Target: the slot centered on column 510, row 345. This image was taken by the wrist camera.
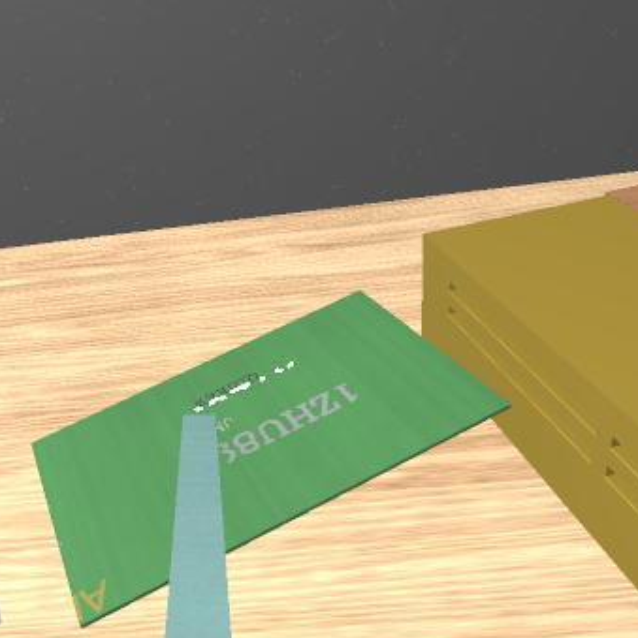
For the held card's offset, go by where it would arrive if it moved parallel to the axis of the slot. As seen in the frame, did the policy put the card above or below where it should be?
Above
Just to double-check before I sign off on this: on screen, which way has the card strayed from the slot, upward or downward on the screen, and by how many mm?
Upward, 5 mm
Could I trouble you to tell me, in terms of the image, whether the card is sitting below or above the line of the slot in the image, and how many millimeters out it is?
Above, 5 mm
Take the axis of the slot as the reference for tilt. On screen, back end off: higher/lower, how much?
Lower, 13°
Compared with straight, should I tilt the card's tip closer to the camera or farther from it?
Closer to the camera.
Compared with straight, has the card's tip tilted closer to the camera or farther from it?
Farther from the camera.
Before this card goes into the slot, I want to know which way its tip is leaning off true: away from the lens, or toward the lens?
Away from the lens
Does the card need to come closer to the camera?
Yes.
